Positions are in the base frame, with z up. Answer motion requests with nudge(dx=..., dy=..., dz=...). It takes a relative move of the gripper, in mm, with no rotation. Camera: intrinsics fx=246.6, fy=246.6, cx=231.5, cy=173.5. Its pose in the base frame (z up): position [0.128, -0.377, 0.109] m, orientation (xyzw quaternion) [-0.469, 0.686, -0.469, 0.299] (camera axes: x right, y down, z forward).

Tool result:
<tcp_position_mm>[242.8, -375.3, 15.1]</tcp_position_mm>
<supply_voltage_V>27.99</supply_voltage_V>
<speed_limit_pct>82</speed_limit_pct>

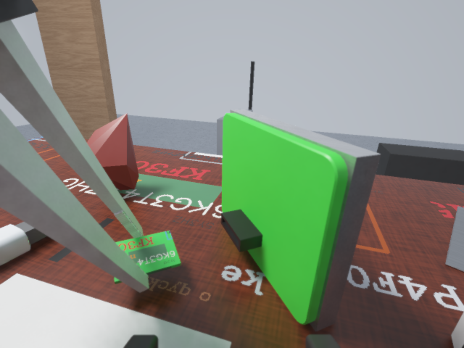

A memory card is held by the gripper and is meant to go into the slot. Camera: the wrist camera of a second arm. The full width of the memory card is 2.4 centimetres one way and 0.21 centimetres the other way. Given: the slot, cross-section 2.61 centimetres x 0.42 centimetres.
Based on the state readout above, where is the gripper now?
[242.8, -375.3, 15.1]
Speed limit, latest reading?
82%
